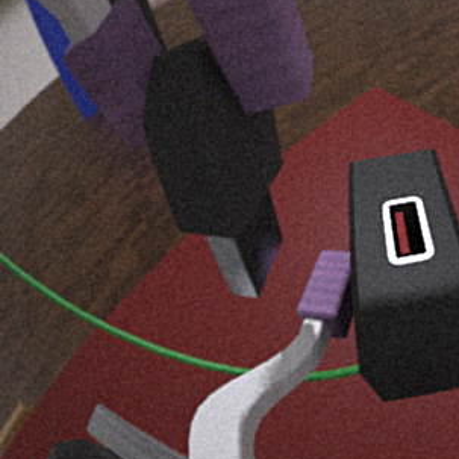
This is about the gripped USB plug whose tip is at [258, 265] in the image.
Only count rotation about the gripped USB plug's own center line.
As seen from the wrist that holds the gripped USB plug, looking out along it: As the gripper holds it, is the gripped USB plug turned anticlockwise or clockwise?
clockwise
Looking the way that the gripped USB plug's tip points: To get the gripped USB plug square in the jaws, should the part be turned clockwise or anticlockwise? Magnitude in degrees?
anticlockwise, 9 degrees
